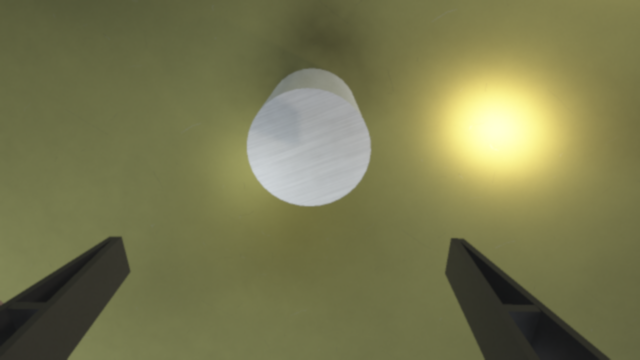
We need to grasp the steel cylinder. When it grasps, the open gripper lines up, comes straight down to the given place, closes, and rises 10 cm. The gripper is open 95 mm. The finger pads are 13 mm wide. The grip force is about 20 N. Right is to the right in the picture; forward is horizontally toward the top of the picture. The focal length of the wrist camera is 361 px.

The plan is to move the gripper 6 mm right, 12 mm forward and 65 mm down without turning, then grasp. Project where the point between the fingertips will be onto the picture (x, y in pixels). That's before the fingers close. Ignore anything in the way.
(311, 148)

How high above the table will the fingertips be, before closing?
66 mm

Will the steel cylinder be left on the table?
No.

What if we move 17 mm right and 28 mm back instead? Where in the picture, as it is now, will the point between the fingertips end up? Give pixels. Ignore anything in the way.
(340, 326)
